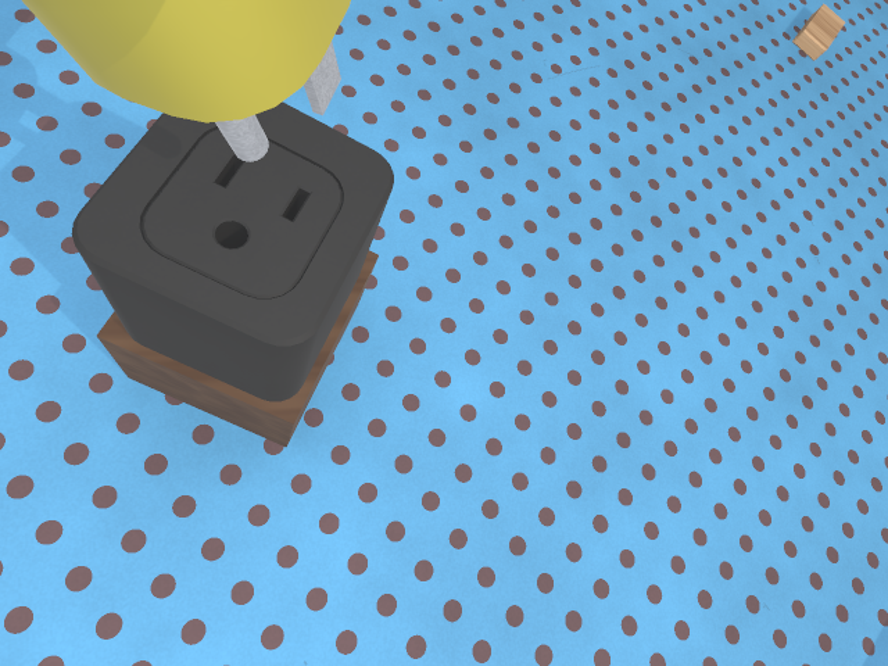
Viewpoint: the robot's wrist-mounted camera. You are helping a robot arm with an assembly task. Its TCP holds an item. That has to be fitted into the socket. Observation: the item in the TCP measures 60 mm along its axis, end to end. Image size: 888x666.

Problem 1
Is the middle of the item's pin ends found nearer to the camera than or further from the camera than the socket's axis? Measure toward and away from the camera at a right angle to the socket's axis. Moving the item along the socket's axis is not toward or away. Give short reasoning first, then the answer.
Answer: Lower end at (270, 112), socket at (248, 207)
Gap along the axis ≈ 23.0 mm
Pushed straight in, it lands at (267, 203)
Its miss has a component of 5.3 px further from the camera
Scale that way ≈ 4.97 px/mm
Offset = 5.3 / 4.97 = 1.1 mm
Answer: further
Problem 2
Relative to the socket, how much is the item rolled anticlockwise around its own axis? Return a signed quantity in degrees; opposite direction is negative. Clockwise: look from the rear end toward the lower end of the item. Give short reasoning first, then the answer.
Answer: Across its lower end, its midline runs from (244, 162) to (295, 65)
Matched to the socket, that would run from (243, 162) to (296, 65)
So it's rolled about 1° anticlockwise
Answer: 1
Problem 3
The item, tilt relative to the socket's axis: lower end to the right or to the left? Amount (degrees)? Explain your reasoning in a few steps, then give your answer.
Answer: Lower end at (270, 112)
10 mm back along its center line: (246, 61)
If it were straight, that would be at (272, 56)
The difference has a component of 26.4 px to the left
At about 8.74 px/mm, that's 26.4 / 8.74 = 3.0 mm
Its rear end leans asin(3.0 / 10) = 17° that way, so its lower end points to the right
Answer: right, 17°
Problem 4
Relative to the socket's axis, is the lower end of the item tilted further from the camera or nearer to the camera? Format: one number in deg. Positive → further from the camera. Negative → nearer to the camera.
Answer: 6
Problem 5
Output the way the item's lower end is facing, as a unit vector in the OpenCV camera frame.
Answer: [0.00, 0.24, 0.97]
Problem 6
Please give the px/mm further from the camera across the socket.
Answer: 5.0
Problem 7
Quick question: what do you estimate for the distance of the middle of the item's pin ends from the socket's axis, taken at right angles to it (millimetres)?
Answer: 3.3 mm
